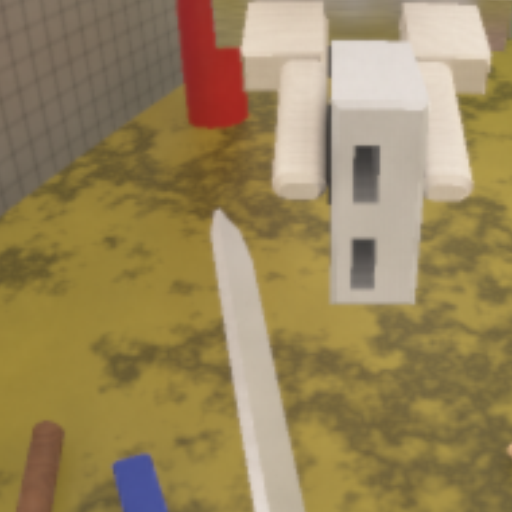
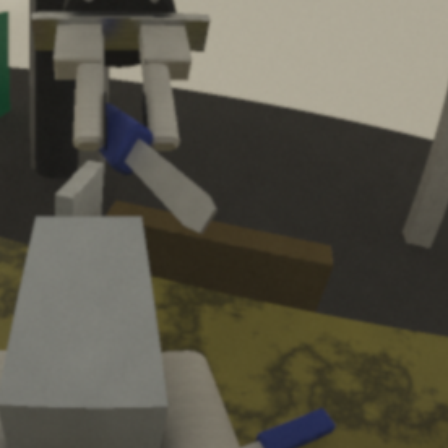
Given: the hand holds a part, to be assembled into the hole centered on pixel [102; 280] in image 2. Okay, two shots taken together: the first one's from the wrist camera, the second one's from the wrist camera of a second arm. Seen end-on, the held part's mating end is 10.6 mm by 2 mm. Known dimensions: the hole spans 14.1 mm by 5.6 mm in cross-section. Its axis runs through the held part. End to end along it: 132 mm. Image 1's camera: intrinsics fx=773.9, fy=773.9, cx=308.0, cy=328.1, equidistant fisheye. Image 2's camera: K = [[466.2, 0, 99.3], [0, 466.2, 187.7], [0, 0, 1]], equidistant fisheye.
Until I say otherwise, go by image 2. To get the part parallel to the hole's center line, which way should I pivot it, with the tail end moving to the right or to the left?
Right
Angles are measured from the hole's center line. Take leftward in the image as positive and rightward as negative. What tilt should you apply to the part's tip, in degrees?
13°
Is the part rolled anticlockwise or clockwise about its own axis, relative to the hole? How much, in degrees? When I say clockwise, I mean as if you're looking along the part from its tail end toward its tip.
Anticlockwise, 31 deg
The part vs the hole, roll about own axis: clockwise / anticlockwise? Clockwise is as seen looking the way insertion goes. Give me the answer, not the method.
Anticlockwise
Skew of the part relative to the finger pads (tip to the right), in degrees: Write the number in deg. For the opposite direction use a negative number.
12
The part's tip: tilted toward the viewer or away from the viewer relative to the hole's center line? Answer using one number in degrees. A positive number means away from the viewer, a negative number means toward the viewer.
-5
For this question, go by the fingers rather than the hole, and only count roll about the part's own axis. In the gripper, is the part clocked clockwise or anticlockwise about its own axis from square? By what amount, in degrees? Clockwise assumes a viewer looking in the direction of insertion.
Anticlockwise, 31 deg
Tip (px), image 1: [227, 221]
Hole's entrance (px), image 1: [366, 175]
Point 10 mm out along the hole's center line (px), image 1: [368, 196]
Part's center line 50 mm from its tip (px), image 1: [265, 428]
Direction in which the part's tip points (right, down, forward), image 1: [-0.18, -0.70, 0.69]
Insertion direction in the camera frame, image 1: [0.02, -0.61, 0.79]
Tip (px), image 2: [208, 221]
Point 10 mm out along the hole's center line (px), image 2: [102, 254]
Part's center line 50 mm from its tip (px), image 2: [150, 166]
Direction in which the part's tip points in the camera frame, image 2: [0.20, 0.32, -0.92]
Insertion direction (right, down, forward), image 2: [0.00, 0.46, -0.89]
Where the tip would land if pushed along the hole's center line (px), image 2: [228, 274]
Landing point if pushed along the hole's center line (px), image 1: [238, 170]
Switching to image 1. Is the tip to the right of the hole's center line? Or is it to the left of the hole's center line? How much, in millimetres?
Left, 27.6 mm
